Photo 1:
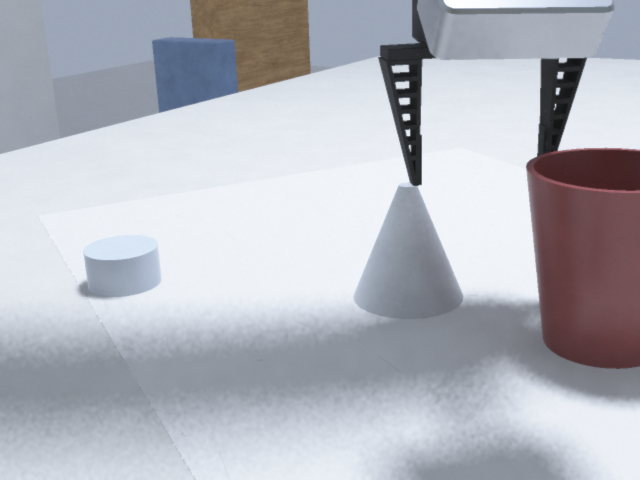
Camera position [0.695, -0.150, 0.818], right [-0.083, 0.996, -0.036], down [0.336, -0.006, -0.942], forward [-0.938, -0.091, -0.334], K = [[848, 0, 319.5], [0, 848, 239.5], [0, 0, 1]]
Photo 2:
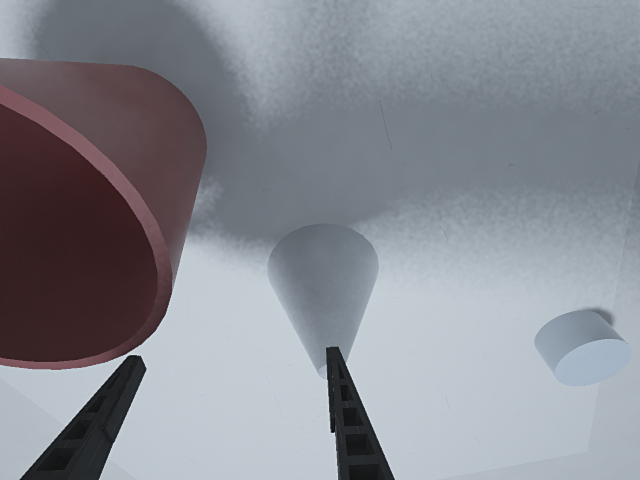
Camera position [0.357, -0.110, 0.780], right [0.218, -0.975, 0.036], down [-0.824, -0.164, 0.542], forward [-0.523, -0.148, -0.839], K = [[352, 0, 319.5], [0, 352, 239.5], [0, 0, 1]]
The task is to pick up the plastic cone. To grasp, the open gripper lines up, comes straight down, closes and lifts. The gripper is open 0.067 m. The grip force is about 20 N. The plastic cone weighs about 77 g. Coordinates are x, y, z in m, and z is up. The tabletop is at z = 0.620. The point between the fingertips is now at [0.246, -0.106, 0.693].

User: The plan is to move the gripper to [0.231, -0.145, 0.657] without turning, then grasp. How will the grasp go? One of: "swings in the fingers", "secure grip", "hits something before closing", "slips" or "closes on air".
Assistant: secure grip

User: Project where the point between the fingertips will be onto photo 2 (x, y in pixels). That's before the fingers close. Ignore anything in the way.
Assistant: [324, 327]

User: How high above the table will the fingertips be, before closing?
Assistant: 0.037 m
